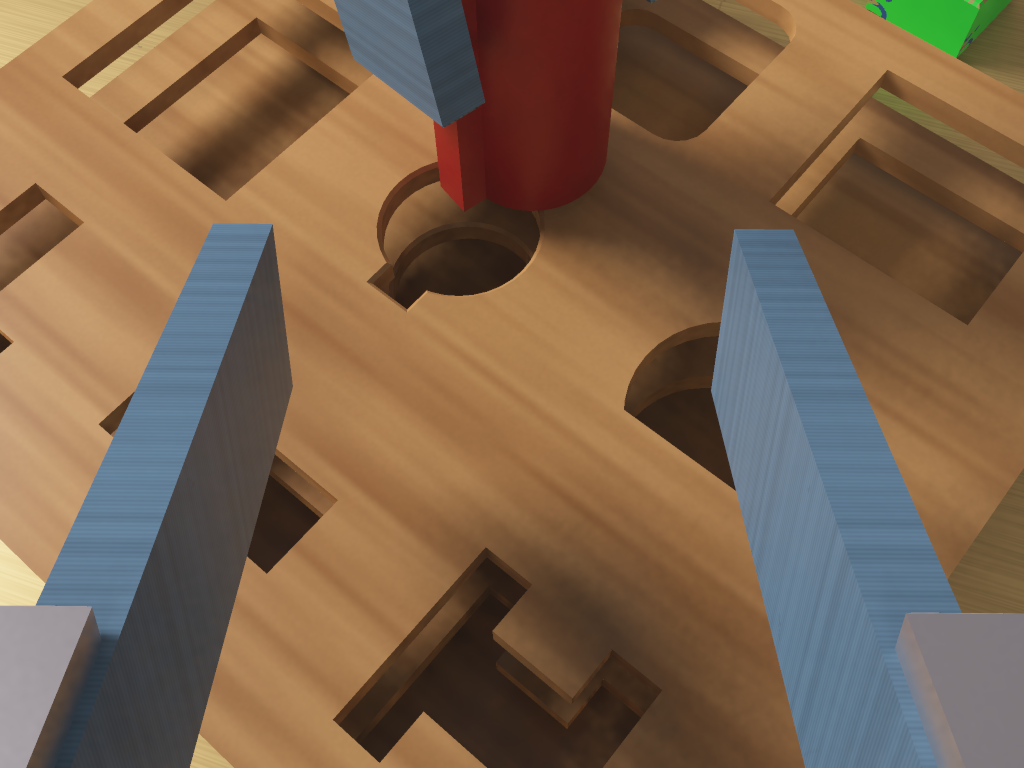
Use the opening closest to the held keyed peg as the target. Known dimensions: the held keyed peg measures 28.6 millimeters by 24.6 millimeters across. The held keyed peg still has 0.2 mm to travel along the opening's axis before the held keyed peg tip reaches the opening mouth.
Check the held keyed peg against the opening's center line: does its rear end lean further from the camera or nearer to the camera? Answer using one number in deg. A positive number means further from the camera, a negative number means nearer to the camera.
0
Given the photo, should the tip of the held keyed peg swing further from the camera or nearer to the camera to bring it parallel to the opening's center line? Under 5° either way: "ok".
ok
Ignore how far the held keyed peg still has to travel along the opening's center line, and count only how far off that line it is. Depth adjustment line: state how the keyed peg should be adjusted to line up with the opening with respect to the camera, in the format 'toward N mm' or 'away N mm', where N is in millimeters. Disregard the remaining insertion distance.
toward 13.6 mm
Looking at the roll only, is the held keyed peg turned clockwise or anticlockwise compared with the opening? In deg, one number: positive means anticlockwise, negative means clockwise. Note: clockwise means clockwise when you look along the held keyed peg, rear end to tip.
-12
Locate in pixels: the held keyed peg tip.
(532, 154)
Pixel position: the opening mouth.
(460, 225)
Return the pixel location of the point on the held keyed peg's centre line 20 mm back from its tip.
(532, 68)
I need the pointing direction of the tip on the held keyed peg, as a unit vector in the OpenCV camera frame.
[0.01, 0.45, 0.89]
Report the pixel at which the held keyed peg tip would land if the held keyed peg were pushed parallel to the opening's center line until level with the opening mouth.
(532, 154)
